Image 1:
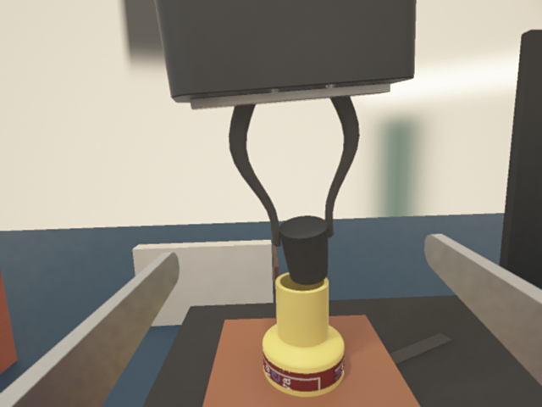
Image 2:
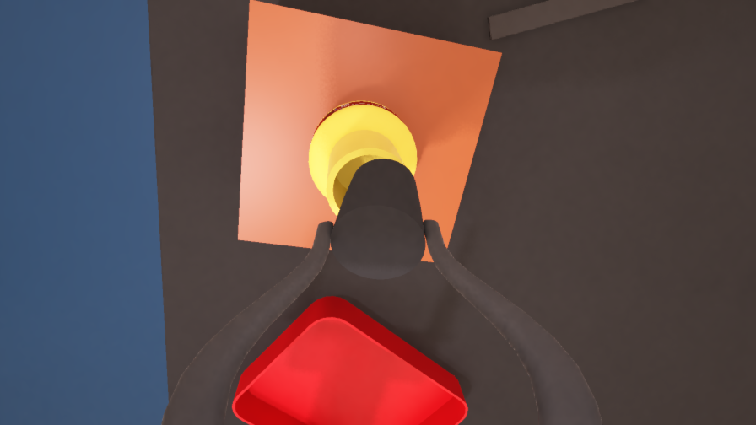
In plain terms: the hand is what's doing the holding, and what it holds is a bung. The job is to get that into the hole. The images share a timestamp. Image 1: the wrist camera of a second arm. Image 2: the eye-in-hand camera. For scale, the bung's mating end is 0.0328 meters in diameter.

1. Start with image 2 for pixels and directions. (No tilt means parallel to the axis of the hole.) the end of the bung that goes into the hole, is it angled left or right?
right

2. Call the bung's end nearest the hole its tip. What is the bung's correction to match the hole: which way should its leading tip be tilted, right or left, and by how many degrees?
Left, 11 degrees

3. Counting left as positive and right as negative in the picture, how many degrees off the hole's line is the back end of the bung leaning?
11°

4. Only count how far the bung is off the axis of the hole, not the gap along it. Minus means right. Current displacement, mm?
-6.6 mm

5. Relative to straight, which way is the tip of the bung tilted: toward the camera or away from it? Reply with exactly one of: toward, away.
toward

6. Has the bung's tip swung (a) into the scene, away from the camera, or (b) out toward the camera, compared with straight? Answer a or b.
b

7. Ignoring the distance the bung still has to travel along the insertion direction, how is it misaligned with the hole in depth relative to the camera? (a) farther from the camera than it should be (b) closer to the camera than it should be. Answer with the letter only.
b

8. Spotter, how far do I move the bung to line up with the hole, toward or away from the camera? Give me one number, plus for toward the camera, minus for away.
-1.3 mm
